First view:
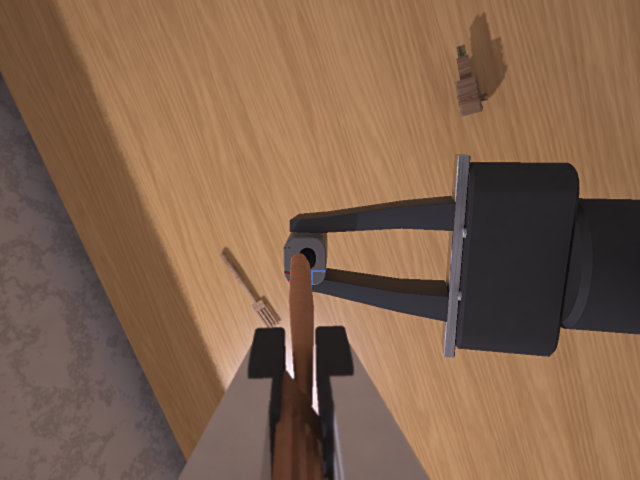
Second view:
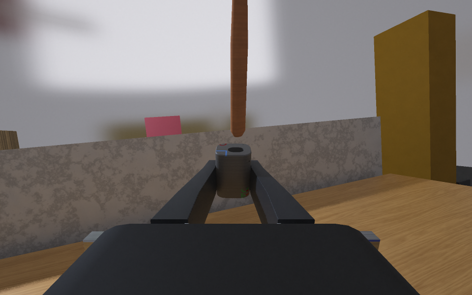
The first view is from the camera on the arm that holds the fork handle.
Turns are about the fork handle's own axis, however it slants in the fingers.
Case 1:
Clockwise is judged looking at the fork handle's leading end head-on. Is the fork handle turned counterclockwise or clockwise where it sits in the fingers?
clockwise
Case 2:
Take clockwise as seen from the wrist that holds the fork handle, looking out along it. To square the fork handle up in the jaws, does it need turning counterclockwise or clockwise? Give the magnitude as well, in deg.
30° clockwise
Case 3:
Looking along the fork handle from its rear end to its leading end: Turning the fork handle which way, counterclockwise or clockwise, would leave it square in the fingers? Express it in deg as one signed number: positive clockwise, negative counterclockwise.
30
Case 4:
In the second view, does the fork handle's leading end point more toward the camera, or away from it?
away
